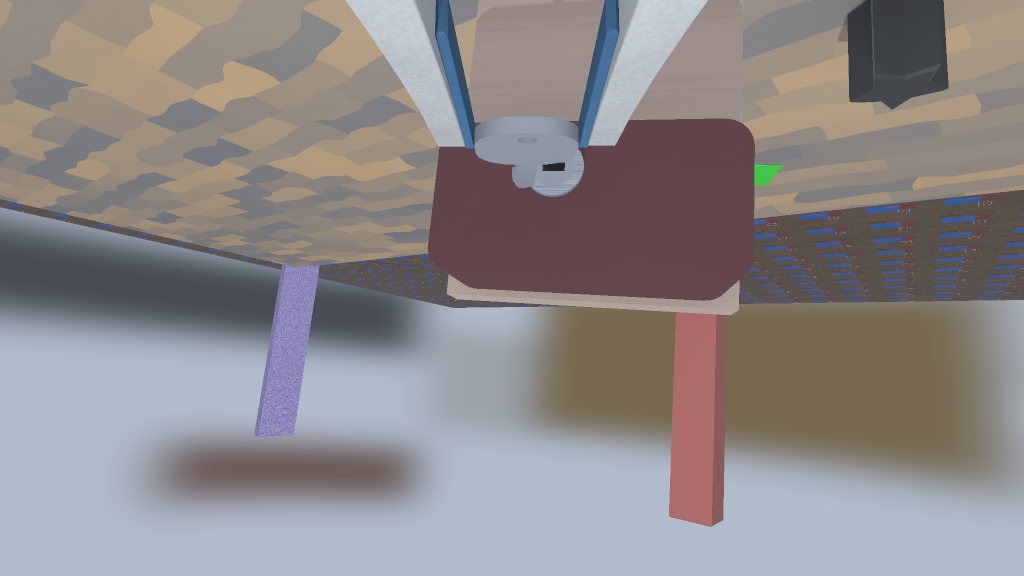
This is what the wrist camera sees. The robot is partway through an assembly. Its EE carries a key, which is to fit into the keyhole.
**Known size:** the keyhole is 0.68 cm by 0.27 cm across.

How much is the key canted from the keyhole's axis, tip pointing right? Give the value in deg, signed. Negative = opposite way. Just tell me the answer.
-8
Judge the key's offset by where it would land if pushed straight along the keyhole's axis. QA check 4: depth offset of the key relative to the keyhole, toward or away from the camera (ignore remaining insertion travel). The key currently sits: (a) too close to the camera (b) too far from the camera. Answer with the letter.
a
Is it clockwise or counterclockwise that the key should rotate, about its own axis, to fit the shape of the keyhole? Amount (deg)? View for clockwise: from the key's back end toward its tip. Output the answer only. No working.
4° clockwise
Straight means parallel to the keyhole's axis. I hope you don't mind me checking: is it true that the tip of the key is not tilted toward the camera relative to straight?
Yes
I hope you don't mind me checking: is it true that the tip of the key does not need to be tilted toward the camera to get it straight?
No
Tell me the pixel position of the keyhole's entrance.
[553, 166]
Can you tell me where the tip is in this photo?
[522, 183]
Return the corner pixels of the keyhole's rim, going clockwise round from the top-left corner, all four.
[542, 162], [565, 162], [564, 170], [542, 170]
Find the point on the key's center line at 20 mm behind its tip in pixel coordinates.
[524, 164]
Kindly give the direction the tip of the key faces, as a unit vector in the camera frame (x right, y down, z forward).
[0.00, 0.04, 1.00]
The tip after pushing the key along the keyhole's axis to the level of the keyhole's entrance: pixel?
[527, 195]
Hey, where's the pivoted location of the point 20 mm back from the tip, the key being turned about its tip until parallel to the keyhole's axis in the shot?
[507, 153]
